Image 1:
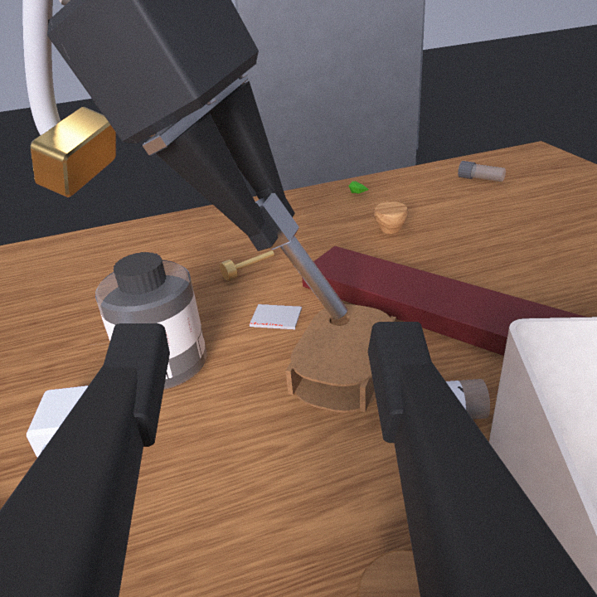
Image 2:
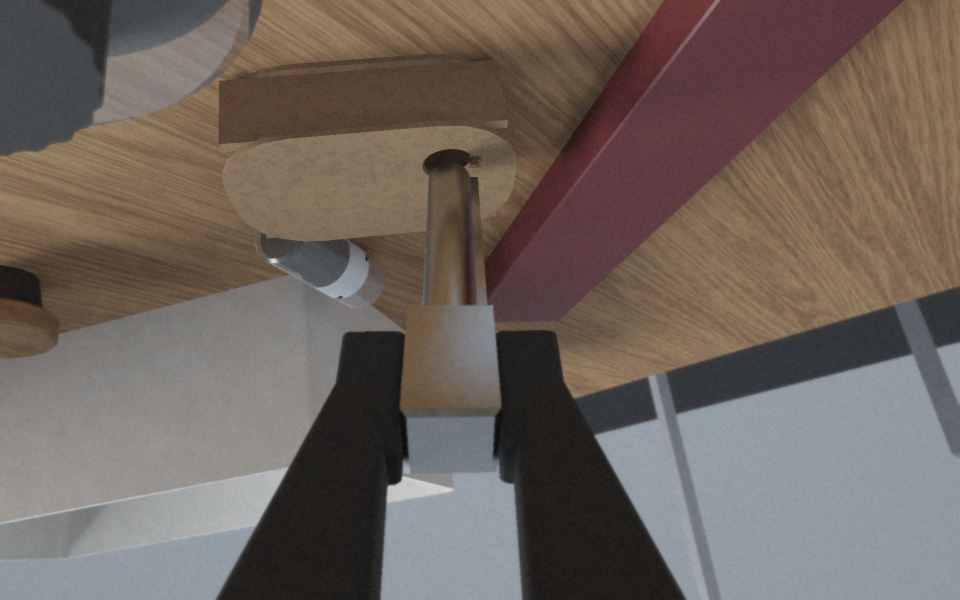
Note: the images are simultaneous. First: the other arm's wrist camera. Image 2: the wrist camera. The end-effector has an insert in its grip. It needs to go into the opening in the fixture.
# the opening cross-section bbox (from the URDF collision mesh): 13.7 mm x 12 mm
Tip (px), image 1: [340, 314]
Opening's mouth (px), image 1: [339, 319]
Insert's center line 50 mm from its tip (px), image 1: [294, 251]
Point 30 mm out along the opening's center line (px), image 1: [337, 278]
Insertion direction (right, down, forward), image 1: [0.08, 0.83, 0.55]
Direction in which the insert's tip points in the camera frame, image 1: [0.56, 0.74, 0.37]
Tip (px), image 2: [449, 180]
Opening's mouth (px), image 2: [448, 164]
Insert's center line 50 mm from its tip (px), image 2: [450, 304]
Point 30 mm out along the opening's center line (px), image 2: [463, 272]
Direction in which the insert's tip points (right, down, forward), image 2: [-0.04, -0.61, 0.79]
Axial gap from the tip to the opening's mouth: 4.3 mm
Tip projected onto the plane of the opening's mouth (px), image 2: [447, 166]
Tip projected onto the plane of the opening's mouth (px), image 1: [340, 319]
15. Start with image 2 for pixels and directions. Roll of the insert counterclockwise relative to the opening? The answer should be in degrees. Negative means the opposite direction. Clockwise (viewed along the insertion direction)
-1
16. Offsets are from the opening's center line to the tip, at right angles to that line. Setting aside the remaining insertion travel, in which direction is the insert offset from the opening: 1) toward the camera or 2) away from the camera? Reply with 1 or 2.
2
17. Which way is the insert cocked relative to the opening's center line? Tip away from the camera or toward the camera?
Away
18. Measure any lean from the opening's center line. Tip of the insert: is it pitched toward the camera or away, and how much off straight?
Away, 30°
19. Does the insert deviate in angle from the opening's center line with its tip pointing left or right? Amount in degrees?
Right, 4 degrees
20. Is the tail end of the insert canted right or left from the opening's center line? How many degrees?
Left, 4 degrees
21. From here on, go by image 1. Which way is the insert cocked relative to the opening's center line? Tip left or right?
Right
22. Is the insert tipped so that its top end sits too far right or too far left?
left
